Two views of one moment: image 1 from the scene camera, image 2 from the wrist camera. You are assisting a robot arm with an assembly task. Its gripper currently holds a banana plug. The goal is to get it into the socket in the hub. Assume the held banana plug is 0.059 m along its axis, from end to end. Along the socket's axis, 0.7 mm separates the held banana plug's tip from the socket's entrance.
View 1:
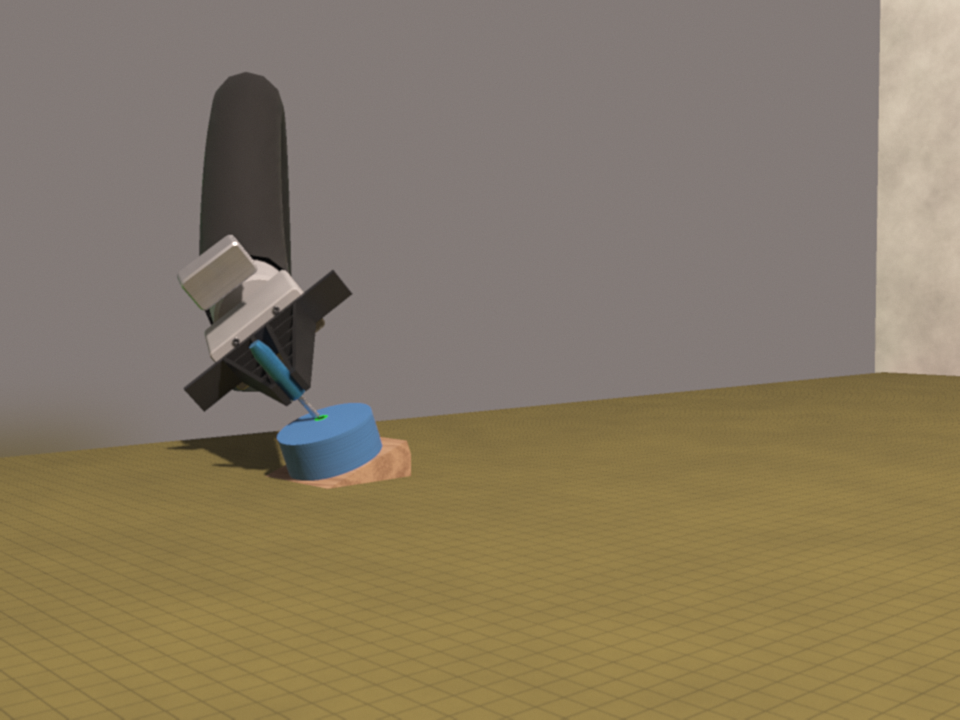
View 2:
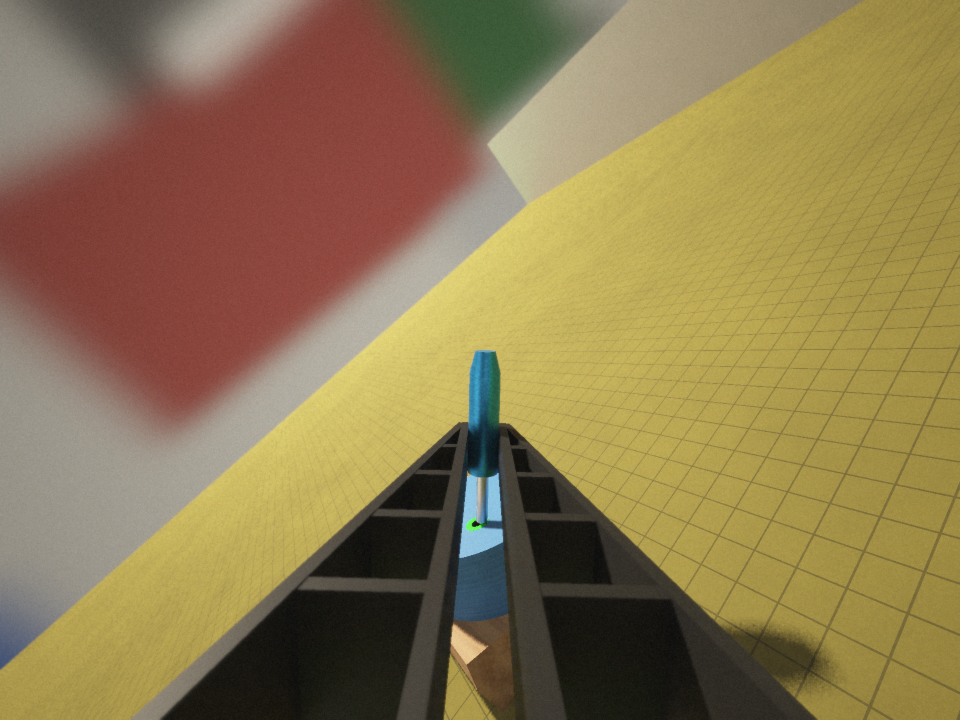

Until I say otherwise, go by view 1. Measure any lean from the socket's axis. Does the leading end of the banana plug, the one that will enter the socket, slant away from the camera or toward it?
away
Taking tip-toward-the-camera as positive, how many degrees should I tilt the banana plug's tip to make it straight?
3 degrees
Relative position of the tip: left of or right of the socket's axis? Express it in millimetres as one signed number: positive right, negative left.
-2.0
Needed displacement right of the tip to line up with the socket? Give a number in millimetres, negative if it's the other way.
2.0
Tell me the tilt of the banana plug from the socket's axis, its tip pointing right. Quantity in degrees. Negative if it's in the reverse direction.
21
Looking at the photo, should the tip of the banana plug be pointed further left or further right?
It should be pointed further left.
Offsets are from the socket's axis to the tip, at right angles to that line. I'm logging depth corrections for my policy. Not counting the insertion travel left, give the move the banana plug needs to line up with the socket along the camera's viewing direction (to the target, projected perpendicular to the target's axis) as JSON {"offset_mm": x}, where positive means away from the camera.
{"offset_mm": -1.3}
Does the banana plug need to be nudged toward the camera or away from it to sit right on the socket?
Toward it
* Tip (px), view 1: [317, 417]
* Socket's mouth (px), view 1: [321, 417]
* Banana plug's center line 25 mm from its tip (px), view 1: [290, 386]
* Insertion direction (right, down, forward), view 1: [0.25, 0.92, 0.30]
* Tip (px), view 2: [481, 521]
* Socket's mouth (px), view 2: [477, 523]
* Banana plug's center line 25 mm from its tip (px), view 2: [483, 451]
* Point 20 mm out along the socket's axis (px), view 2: [456, 471]
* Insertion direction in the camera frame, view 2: [0.35, 0.93, 0.16]
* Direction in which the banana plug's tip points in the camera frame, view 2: [-0.02, 0.99, 0.13]
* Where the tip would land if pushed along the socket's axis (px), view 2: [482, 523]
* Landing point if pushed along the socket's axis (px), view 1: [317, 418]
